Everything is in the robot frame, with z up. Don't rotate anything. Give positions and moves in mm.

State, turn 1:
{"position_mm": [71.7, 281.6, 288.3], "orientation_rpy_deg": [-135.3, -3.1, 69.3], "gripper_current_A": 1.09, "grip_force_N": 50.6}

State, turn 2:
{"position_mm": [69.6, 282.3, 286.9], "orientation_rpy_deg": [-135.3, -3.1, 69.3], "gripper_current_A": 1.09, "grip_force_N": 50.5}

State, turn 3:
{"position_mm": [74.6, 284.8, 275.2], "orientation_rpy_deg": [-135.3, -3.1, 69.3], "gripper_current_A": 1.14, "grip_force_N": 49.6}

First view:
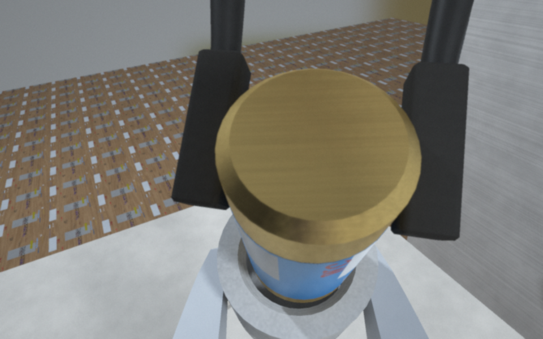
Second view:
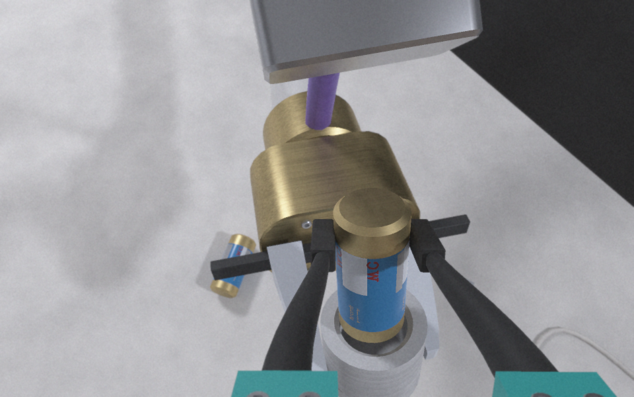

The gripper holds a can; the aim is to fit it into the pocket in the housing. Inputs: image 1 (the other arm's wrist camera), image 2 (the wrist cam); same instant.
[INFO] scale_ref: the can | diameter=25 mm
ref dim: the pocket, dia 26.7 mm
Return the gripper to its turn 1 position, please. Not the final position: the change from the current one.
[-2.9, -3.2, 13.1]
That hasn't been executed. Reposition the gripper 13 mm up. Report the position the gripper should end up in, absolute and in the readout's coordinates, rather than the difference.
[74.6, 284.8, 288.2]
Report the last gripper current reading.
1.14 A
